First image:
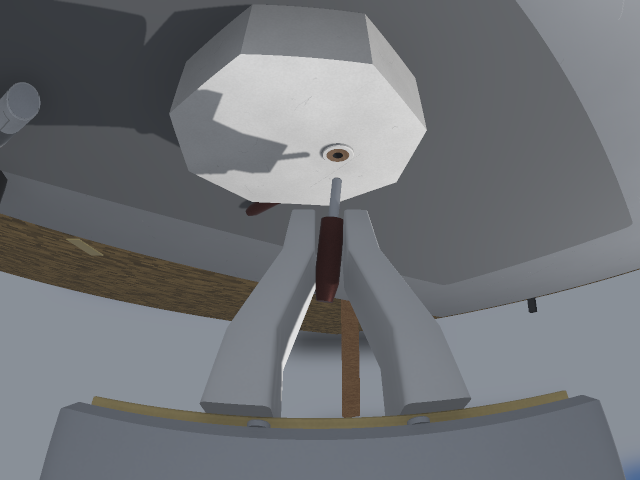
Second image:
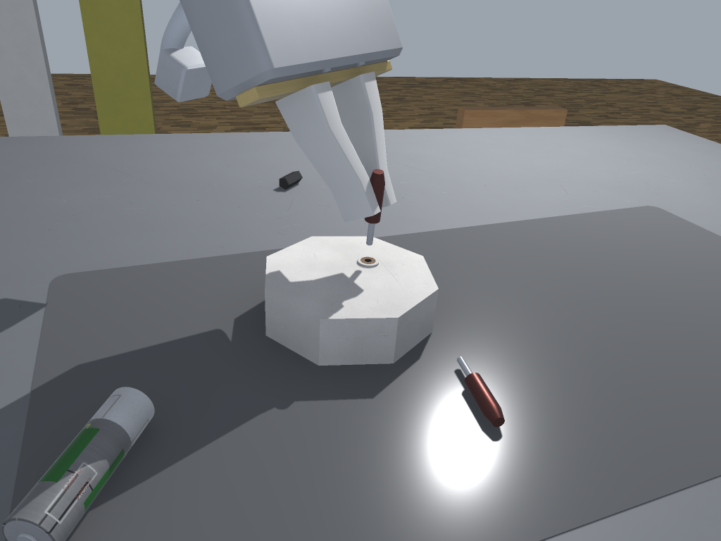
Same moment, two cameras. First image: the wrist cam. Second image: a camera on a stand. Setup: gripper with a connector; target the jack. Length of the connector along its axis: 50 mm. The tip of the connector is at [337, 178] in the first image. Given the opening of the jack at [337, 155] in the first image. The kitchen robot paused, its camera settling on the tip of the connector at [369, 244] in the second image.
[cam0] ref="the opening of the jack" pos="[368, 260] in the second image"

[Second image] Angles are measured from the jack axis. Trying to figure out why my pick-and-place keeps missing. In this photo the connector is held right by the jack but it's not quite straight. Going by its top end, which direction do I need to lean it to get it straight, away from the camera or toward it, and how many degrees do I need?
Away from the camera, 8°

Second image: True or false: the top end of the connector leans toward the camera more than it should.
True

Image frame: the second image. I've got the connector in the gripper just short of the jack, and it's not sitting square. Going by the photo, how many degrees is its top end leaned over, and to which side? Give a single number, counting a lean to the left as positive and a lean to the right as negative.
-2°
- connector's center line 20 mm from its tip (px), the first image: [332, 225]
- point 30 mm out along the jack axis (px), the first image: [339, 219]
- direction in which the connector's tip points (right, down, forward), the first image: [0.11, -0.95, 0.28]
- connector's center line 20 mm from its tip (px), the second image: [372, 216]
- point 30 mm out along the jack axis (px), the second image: [371, 216]
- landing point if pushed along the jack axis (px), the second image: [368, 260]
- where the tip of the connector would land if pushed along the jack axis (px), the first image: [336, 155]

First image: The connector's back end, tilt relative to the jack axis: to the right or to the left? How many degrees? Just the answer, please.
7° left
